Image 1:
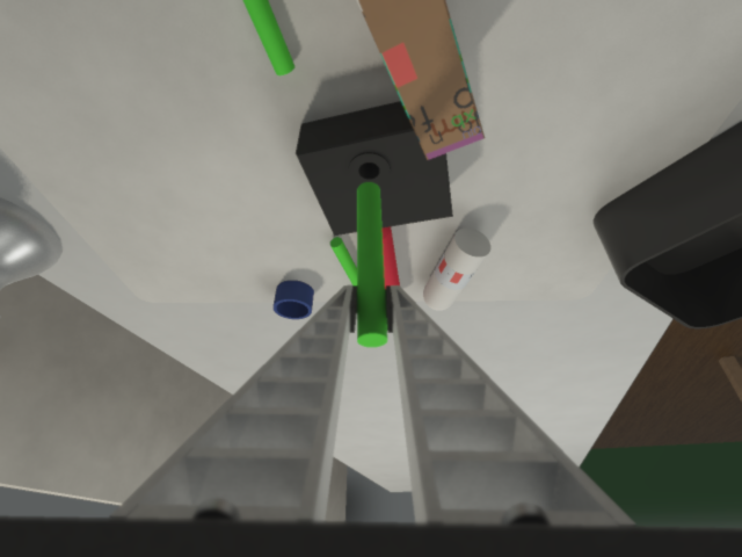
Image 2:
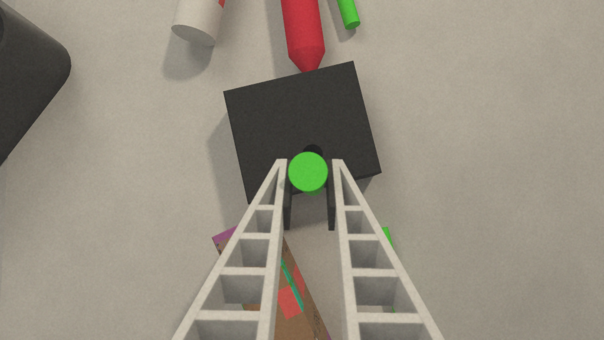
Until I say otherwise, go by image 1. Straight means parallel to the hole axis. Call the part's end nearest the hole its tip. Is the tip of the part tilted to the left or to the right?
The tip is tilted to the left.
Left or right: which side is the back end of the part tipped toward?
Right
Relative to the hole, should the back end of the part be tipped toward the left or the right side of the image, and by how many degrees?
Toward the left side, 2 degrees
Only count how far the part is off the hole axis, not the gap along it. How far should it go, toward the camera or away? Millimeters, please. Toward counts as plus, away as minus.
-20 mm
